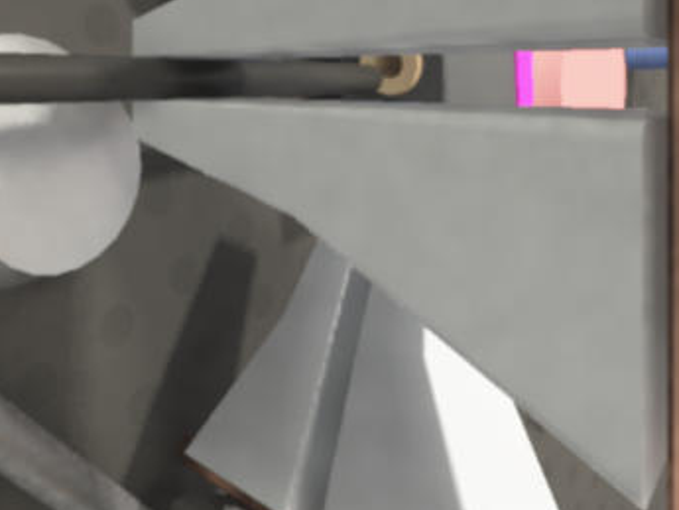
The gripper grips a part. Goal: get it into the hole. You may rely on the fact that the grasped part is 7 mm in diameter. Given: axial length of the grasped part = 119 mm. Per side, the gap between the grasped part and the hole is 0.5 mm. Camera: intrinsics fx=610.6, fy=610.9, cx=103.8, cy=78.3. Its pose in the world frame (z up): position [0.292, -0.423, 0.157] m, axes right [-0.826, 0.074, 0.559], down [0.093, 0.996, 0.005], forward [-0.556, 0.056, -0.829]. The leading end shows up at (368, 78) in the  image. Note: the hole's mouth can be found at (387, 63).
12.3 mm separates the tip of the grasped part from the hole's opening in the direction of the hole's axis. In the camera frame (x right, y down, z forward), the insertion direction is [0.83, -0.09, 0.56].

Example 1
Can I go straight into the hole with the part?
No. Tilt the part's tail end 4.4 degrees toward the bottom of the picture and 7.1 degrees further from the camera, pivoting on its leading end. Shift the part 3.0 mm toward the top of the picture and 2.0 mm further from the camera. Then slide it straight in.
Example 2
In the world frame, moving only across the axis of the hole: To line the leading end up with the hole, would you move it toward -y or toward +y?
-y
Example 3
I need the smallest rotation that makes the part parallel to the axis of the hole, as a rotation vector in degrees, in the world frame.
[0, 6, 5]
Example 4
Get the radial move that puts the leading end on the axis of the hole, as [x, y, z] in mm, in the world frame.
[0.0, -2.7, -2.4]
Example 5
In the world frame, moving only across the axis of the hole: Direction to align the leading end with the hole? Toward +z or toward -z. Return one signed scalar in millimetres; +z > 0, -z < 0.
-2.4
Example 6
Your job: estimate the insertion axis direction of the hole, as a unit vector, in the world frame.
[-1.00, 0.00, 0.00]
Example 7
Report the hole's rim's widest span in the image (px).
31 px
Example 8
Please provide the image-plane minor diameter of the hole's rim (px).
29 px
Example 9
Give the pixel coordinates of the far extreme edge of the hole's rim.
(373, 65)
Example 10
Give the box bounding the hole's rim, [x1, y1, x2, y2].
[373, 47, 402, 79]
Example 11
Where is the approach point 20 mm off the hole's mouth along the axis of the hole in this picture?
(339, 70)
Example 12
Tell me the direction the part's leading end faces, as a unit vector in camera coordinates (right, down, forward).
[0.76, 0.00, 0.65]
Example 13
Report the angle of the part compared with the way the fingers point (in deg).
90.0 degrees
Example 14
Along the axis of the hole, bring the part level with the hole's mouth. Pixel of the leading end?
(397, 74)
